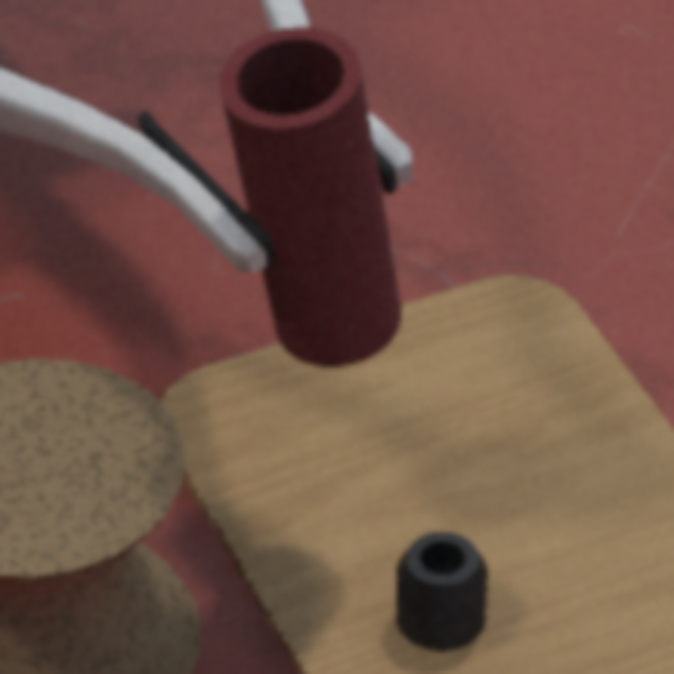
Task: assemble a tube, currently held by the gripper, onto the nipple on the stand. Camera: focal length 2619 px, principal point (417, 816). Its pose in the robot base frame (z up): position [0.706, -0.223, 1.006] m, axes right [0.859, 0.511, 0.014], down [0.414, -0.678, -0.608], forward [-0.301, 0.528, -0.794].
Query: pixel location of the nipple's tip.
(442, 557)
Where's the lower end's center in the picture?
(338, 320)
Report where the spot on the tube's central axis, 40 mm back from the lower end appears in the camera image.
(298, 118)
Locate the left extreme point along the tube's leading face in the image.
(275, 324)
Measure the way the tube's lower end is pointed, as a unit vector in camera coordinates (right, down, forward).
[0.11, 0.52, 0.84]
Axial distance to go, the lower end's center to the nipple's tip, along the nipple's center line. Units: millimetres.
26 mm
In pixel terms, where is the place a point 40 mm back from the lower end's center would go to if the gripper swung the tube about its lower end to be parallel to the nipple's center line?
(335, 98)
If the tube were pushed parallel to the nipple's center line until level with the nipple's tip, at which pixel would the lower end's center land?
(340, 446)
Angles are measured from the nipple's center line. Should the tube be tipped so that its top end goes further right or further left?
right
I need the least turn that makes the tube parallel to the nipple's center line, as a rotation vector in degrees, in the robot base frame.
[-9, 3, 0]
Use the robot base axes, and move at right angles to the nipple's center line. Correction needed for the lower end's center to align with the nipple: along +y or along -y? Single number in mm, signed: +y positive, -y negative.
-12
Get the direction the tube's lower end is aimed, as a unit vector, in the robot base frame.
[0.06, 0.15, -0.99]
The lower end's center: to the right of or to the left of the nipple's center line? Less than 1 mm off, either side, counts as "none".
Left
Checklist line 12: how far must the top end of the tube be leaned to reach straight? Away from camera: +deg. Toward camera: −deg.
6°
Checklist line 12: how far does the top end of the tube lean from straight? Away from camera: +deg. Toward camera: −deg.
-6°
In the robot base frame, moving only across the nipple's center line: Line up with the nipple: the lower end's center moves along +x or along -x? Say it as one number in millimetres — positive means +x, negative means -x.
26
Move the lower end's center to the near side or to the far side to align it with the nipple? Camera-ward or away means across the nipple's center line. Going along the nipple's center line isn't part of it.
Near side
